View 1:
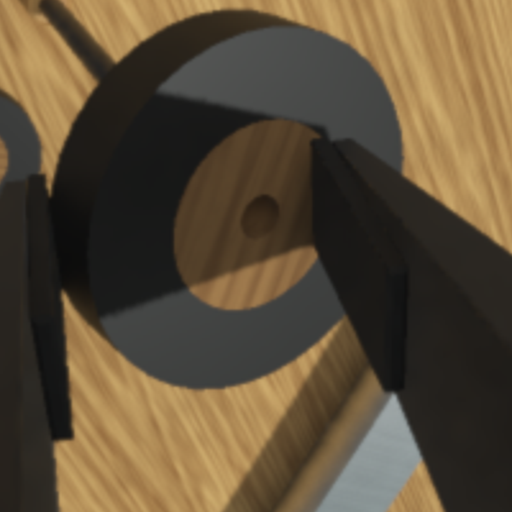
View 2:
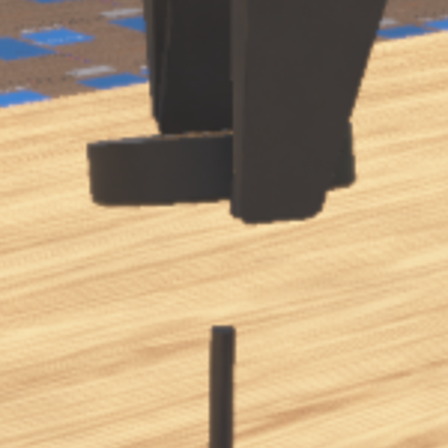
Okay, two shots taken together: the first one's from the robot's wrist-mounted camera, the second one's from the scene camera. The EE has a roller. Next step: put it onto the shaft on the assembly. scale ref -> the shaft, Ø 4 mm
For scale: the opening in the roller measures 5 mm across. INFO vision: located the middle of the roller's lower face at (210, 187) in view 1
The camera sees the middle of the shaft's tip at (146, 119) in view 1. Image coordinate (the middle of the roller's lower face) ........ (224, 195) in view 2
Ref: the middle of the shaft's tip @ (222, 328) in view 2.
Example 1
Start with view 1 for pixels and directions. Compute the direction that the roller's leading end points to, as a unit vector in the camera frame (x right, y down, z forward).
[-0.52, -0.32, 0.79]
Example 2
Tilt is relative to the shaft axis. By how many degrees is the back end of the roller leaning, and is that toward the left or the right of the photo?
14°, toward the right.
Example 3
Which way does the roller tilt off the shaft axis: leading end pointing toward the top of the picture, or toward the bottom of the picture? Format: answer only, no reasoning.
Down
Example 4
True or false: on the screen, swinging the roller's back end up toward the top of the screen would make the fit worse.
True
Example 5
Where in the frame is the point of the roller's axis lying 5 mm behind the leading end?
(235, 202)
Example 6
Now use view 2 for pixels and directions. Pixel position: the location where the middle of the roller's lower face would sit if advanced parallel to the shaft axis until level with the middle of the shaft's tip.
(222, 326)
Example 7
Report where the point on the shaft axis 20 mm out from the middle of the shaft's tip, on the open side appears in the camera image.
(224, 205)
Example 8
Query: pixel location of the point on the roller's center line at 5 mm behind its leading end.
(222, 162)
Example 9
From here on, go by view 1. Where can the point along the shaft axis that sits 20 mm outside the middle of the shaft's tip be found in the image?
(197, 181)
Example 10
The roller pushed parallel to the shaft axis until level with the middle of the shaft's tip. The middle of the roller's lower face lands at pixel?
(153, 121)
